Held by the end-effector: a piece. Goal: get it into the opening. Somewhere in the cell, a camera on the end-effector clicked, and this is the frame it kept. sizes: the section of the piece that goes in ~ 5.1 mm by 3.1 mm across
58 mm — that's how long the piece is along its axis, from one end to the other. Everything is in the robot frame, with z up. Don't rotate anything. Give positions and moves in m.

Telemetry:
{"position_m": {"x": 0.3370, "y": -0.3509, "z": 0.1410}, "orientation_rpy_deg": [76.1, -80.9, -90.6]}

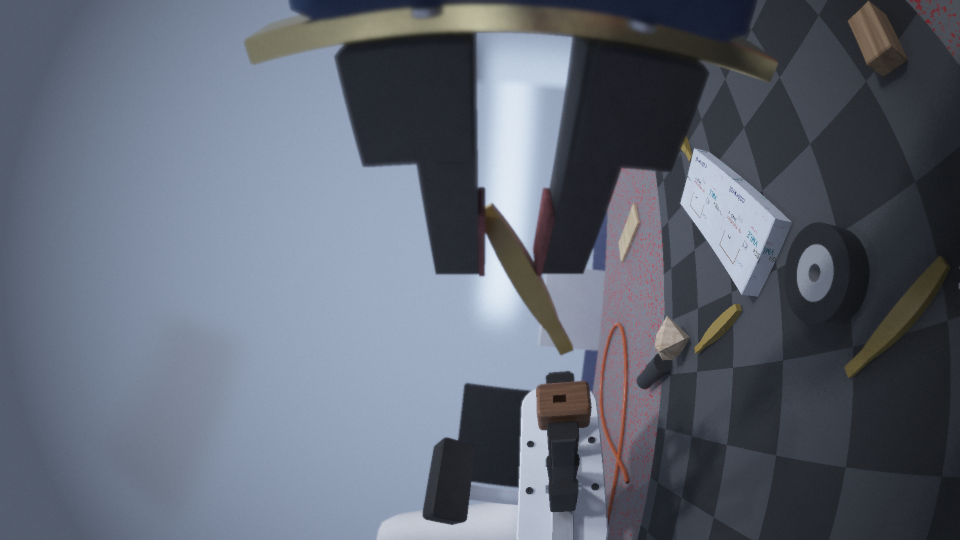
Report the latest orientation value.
[76.1, -80.9, -90.6]
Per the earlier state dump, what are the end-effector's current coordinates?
{"x": 0.3370, "y": -0.3509, "z": 0.1410}
